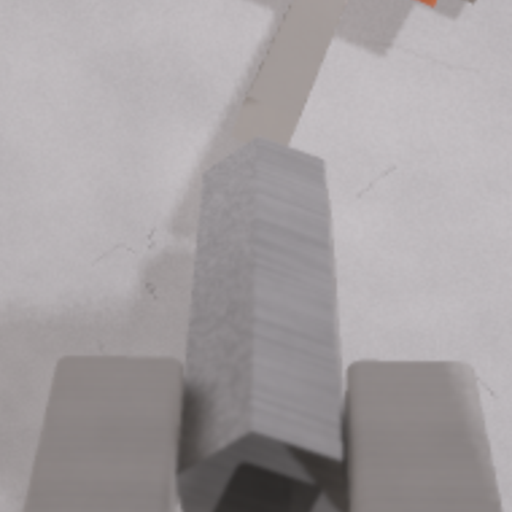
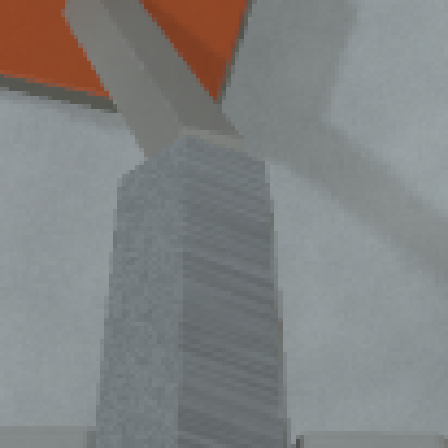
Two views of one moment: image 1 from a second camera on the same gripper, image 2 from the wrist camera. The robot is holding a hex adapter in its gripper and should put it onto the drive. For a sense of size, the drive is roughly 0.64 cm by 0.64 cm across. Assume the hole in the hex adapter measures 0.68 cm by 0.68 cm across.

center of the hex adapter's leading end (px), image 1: (268, 194)
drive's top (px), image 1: (264, 127)
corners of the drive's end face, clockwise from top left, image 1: (246, 95), (299, 118), (282, 159), (230, 136)
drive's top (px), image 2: (203, 164)
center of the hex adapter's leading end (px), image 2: (198, 205)
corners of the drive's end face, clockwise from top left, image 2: (181, 126), (245, 139), (225, 202), (161, 190)
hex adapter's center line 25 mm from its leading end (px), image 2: (195, 397)
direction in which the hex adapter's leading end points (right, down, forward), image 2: [0.02, -0.37, 0.93]
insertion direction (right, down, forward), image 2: [-0.24, -0.23, 0.94]
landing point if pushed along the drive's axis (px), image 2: (171, 161)
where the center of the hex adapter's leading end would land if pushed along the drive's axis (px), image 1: (291, 136)
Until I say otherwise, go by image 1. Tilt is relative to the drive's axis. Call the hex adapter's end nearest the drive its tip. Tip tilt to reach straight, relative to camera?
12° toward the camera.
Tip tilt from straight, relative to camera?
12° away from the camera.
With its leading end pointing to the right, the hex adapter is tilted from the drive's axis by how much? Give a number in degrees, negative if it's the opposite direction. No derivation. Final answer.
-12
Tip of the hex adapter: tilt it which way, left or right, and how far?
12° to the right
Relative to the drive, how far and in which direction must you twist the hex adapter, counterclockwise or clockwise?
Twist it 4° counterclockwise.
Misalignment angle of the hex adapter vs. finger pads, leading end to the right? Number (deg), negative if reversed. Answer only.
0
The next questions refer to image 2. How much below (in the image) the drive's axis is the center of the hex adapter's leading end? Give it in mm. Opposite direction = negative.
-0.6
